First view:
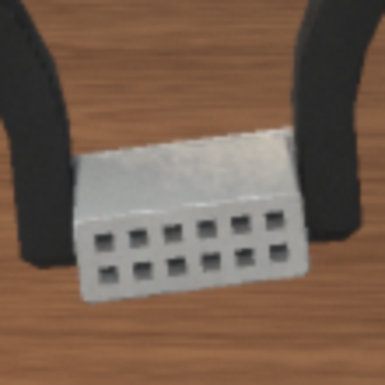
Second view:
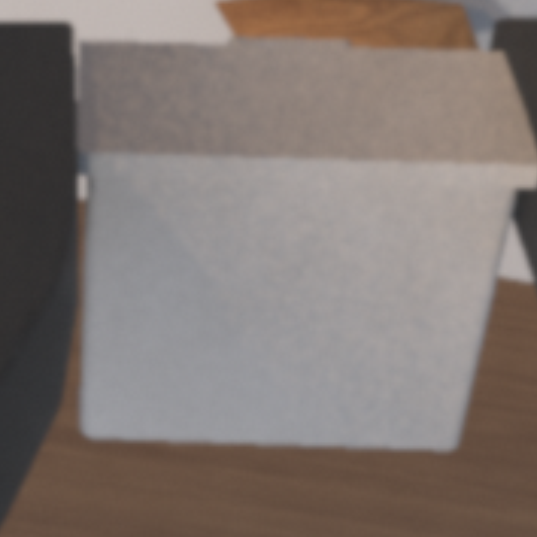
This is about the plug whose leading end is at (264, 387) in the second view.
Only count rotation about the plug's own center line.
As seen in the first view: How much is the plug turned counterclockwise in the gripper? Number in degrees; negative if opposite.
2

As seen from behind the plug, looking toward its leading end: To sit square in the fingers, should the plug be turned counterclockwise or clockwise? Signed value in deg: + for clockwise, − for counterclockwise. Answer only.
-2

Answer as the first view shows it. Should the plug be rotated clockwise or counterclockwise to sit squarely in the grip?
Clockwise
